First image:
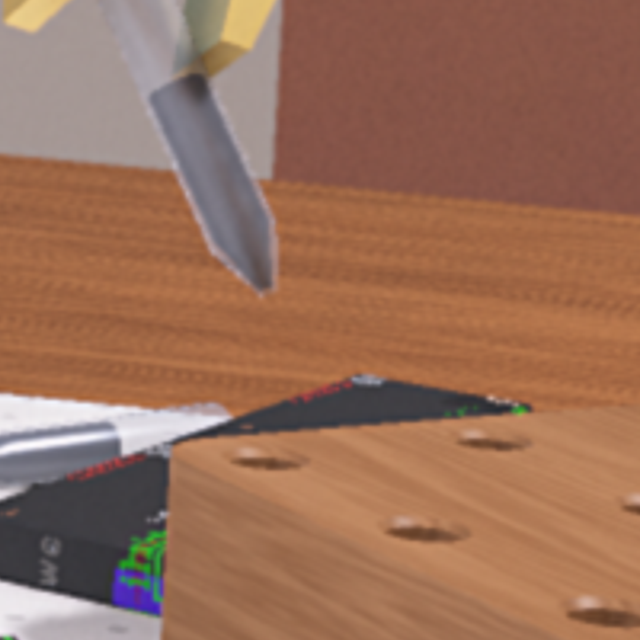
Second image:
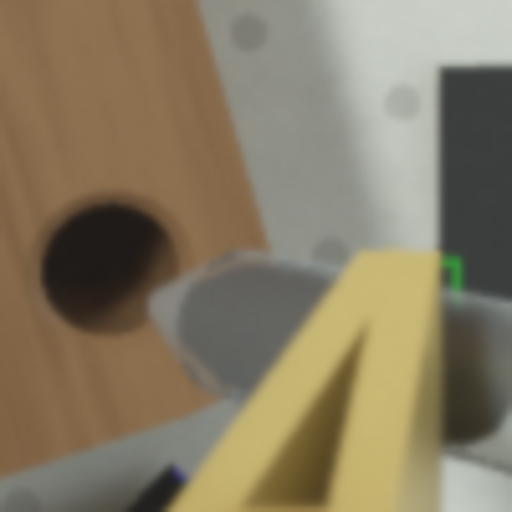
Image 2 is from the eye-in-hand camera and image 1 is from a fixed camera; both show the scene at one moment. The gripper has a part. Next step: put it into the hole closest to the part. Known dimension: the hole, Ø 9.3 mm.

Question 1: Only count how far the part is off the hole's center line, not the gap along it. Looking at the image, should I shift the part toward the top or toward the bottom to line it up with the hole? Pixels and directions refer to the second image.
Shift it toward the bottom of the image.
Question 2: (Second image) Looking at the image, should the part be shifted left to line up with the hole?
Yes
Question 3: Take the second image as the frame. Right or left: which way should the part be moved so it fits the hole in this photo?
left
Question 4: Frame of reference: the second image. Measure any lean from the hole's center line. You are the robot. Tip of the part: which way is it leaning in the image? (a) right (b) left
b
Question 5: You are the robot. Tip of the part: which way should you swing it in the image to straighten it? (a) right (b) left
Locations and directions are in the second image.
a
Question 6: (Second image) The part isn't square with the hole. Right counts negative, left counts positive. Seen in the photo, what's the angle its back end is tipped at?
-28°
